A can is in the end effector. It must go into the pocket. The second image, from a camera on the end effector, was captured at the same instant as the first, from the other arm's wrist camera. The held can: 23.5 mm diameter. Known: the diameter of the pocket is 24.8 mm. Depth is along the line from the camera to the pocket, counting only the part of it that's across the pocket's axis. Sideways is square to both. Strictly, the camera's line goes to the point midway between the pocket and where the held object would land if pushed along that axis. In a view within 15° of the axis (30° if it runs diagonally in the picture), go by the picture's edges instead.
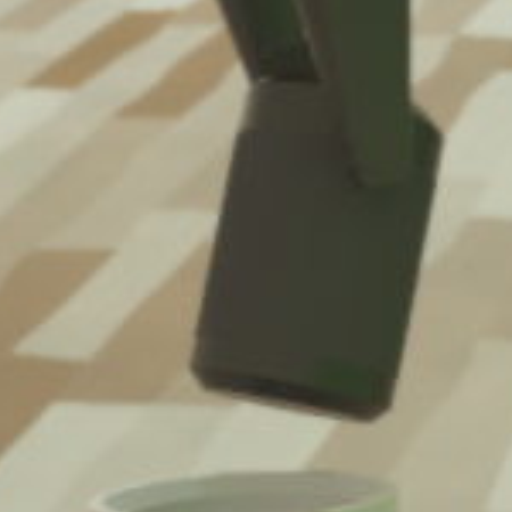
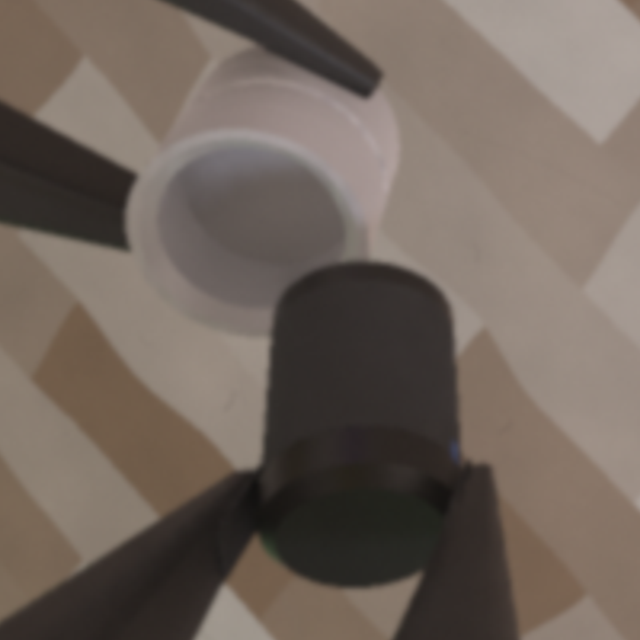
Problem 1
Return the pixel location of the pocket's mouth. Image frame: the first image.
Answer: (247, 493)
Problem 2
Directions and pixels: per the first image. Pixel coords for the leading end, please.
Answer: (288, 406)
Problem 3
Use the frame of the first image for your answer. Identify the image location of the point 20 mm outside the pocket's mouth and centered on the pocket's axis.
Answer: (237, 303)
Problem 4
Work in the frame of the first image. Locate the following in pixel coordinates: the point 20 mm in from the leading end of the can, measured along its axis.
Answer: (321, 239)
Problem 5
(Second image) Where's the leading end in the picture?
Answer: (364, 314)
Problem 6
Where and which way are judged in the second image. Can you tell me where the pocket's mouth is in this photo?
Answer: (249, 237)
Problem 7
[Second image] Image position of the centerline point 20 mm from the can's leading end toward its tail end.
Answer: (363, 428)
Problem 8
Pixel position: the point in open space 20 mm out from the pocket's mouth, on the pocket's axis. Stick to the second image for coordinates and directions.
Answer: (213, 312)
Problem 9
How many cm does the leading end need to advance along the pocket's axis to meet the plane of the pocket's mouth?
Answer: 0.7 cm
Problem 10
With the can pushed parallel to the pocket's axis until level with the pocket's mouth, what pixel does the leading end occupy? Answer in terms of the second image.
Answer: (372, 287)
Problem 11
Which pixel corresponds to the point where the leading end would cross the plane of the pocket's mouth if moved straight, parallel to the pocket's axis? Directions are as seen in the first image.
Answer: (291, 468)
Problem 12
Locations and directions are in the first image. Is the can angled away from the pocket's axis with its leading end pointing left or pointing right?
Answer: left
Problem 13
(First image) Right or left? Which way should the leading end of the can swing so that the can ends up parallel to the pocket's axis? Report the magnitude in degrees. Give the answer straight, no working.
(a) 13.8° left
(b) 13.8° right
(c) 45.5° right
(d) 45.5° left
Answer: b
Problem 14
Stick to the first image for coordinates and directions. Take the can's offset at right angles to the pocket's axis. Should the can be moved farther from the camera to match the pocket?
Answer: No
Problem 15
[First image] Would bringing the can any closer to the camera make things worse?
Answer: No
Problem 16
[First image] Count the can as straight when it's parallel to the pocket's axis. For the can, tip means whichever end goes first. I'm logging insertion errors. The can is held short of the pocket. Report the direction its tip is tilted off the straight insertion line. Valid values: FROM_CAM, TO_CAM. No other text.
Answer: TO_CAM
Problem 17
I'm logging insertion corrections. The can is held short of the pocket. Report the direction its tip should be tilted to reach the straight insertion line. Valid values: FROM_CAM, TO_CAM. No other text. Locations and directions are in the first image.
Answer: FROM_CAM
